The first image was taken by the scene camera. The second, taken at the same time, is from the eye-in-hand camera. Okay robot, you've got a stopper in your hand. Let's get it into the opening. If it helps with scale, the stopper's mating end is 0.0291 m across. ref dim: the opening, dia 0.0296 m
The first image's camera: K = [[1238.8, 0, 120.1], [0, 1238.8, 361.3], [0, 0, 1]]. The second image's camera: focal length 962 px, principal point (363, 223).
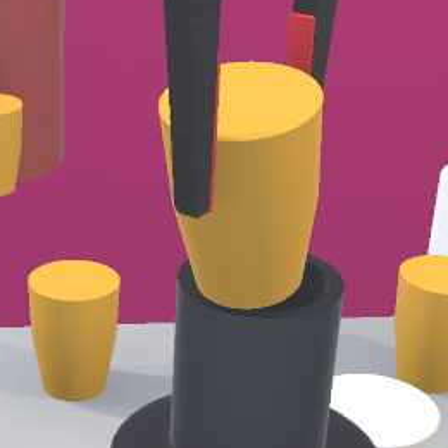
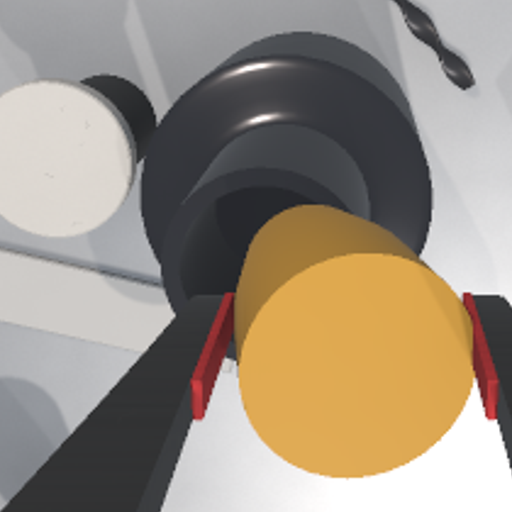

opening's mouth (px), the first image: (260, 279)
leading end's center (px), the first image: (248, 276)
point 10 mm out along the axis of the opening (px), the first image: (264, 236)
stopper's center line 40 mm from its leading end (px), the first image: (240, 105)
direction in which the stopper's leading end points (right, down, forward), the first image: [0.11, 0.76, 0.64]
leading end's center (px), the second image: (310, 268)
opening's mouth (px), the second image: (265, 269)
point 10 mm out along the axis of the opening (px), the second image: (259, 289)
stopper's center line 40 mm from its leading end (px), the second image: (359, 365)
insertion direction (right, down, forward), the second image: [0.00, -0.27, 0.96]
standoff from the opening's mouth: 4 mm
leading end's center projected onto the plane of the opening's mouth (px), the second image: (312, 260)
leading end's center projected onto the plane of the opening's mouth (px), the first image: (247, 294)
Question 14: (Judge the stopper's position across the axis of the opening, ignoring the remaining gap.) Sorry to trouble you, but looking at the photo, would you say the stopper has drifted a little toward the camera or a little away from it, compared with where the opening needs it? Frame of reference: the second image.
toward
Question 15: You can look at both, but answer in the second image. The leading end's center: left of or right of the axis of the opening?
right
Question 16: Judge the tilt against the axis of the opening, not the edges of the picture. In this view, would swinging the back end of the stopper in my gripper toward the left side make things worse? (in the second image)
No
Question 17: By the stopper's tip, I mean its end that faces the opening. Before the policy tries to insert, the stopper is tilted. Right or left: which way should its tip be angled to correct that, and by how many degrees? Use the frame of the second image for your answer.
Right, 12 degrees
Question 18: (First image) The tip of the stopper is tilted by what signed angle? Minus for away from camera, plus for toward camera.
-10°
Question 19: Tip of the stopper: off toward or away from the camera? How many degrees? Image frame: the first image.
Away, 10°
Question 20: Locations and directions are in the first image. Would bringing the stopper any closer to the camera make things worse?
Yes
